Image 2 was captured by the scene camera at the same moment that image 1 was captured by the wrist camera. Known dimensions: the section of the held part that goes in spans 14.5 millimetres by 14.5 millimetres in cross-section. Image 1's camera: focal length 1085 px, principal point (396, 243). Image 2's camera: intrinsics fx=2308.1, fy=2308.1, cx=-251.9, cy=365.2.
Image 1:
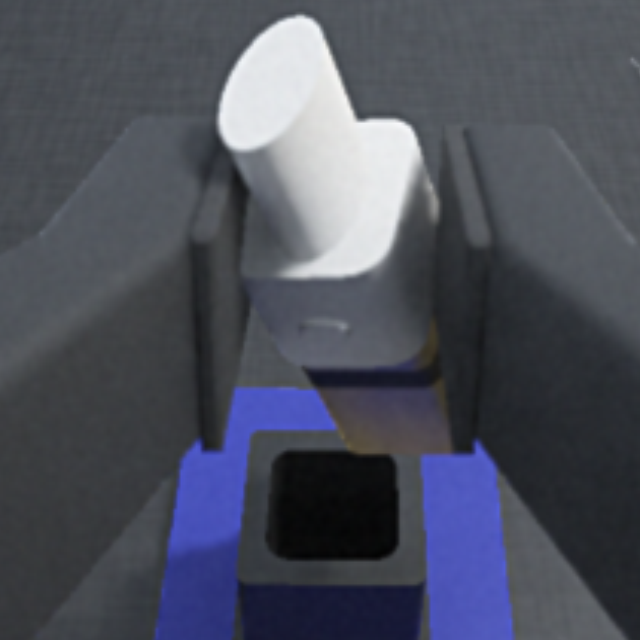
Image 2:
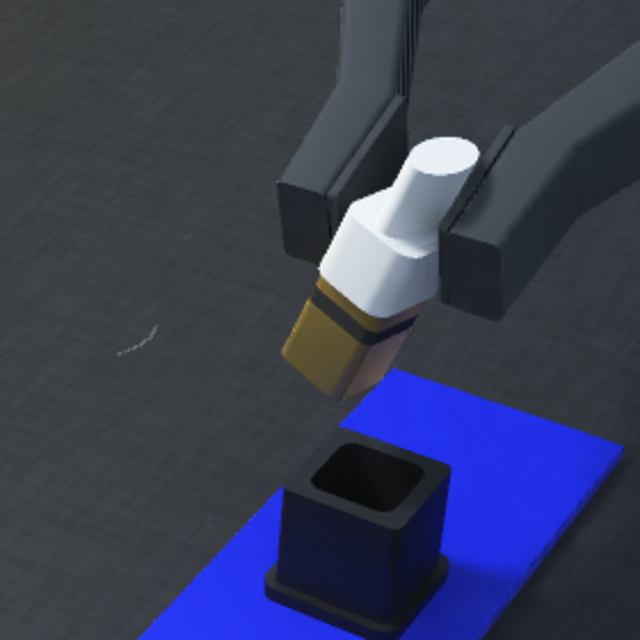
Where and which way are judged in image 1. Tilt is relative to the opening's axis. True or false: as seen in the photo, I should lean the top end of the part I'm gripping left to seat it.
False
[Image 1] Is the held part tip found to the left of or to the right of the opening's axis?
Right
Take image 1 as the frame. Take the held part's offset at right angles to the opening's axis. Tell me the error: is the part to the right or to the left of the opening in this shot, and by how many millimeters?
To the right, 9.3 millimeters
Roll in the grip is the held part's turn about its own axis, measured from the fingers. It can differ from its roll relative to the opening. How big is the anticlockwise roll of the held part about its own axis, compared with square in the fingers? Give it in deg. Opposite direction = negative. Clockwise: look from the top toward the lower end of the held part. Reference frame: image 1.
-11.5
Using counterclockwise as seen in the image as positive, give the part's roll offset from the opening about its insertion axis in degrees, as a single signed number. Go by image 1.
-12.2
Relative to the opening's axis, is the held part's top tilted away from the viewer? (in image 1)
No
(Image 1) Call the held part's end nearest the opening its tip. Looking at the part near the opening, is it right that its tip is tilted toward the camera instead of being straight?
No
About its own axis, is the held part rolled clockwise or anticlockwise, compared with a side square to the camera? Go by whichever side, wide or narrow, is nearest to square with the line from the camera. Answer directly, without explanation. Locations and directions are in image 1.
Clockwise
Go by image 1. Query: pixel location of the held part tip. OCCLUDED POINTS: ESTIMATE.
(415, 402)
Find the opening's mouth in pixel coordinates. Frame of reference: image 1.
(333, 502)
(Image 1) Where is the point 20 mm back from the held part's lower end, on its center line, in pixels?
(367, 292)
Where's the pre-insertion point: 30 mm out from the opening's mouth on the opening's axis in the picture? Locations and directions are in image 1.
(334, 342)
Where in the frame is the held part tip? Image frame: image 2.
(330, 367)
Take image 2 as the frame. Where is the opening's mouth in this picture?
(367, 476)
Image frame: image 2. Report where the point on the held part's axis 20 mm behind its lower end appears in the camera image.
(375, 283)
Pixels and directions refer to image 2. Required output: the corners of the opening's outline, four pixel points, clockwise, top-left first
(346, 439), (430, 469), (389, 516), (304, 484)
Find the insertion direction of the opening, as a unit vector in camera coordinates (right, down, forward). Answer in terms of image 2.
[0.06, 0.82, 0.56]
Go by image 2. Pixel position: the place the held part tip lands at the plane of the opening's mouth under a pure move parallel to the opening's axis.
(321, 458)
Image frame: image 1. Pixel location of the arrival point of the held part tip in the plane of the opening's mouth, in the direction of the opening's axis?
(407, 504)
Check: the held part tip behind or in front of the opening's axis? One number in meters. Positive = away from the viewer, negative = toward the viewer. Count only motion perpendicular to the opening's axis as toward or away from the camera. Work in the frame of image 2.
0.0039
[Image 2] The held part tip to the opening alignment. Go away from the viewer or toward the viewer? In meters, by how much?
0.0039 m toward
